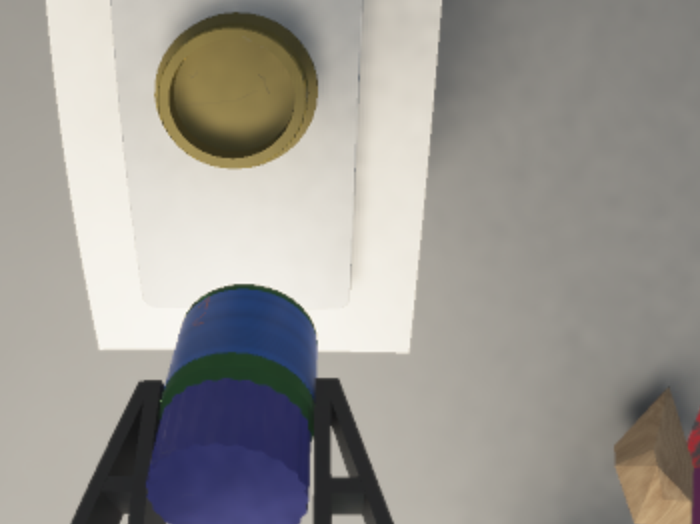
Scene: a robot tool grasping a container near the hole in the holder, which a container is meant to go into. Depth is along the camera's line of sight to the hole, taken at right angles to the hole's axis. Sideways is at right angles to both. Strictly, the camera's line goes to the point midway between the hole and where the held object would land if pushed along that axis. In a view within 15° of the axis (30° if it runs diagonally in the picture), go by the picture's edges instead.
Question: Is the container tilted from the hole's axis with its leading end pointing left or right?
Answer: left
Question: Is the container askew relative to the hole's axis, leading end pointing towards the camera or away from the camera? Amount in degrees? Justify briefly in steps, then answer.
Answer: If it were straight, the container would be seen about 34° from end-on
It's seen about 39° from end-on
Its rear end leans 39 - 34 = 5° away from the camera, so its leading end points towards the camera
=> towards, 5°
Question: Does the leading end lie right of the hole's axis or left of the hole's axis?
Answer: right
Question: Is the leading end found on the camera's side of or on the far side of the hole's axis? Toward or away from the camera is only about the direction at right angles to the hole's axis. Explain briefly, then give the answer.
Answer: Leading end at [249, 333], hole at [231, 100]
Gap along the axis ≈ 43.7 mm
Pushed straight in, it lands at [270, 226]
Its miss has a component of 110.2 px away from the camera
Scale that way ≈ 4.29 px/mm
Offset = 110.2 / 4.29 = 25.7 mm
=> far side
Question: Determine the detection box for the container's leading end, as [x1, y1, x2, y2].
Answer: [193, 287, 305, 375]
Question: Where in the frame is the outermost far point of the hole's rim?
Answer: [213, 155]
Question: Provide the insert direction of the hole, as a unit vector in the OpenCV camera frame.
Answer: [-0.02, -0.65, 0.76]
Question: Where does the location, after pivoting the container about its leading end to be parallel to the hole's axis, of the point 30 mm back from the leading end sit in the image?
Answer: [228, 454]
